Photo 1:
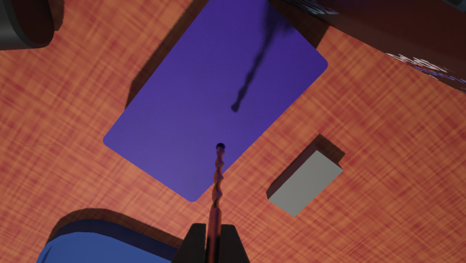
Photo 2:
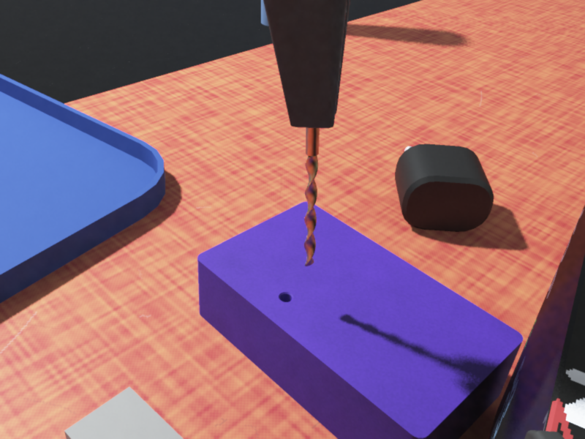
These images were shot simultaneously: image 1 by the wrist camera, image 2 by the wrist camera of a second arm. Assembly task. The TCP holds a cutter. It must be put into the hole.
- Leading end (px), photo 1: (221, 149)
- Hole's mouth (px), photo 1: (220, 147)
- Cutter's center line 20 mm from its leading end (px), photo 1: (218, 181)
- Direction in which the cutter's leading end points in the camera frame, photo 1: [0.00, -0.44, 0.90]
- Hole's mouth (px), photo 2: (286, 297)
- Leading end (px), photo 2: (309, 263)
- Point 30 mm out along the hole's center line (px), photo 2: (293, 211)
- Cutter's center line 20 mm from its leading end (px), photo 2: (310, 201)
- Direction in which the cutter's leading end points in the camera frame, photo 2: [0.00, 0.83, 0.56]
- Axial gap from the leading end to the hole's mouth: 13.5 mm
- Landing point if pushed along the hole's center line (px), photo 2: (305, 300)
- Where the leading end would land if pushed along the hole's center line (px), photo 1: (221, 135)

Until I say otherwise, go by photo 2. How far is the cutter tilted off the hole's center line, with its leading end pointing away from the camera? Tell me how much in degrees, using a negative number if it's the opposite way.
-2

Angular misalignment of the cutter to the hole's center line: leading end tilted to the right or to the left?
Right

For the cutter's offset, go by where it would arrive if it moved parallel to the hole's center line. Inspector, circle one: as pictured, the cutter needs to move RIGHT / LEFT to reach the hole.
Left

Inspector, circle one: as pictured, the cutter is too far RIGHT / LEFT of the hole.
Right

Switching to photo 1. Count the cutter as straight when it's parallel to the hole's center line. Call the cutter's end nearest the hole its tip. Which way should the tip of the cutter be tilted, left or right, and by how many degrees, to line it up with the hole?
Left, 2 degrees
